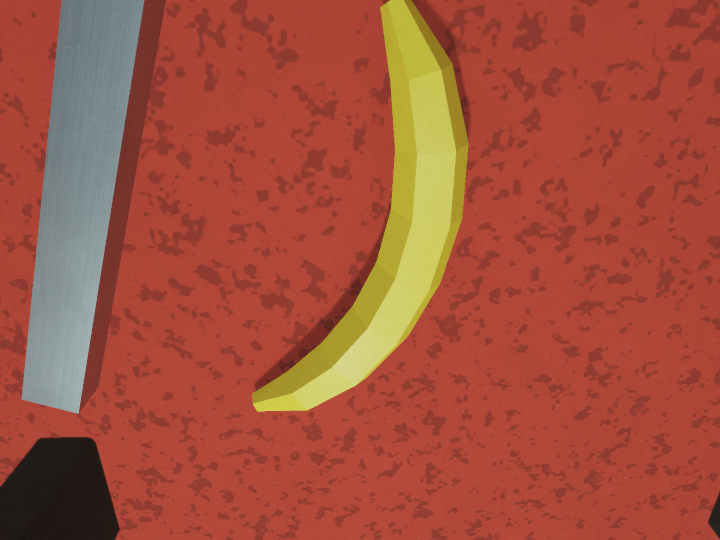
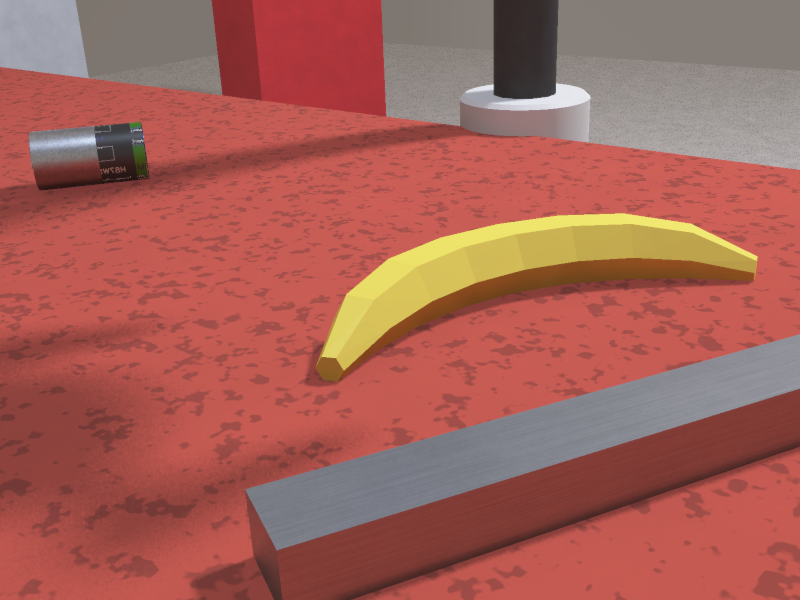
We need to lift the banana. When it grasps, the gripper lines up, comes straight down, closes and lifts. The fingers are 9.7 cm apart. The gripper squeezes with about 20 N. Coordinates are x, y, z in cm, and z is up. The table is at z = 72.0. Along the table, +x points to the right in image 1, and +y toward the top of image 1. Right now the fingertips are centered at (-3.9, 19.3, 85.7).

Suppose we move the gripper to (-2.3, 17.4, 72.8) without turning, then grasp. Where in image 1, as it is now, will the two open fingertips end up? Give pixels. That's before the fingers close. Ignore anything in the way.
(300, 266) and (536, 265)

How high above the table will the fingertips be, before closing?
0.8 cm

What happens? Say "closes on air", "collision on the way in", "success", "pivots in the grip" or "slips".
success

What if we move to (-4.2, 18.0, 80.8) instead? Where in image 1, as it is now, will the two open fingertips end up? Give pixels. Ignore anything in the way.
(194, 371) and (570, 368)
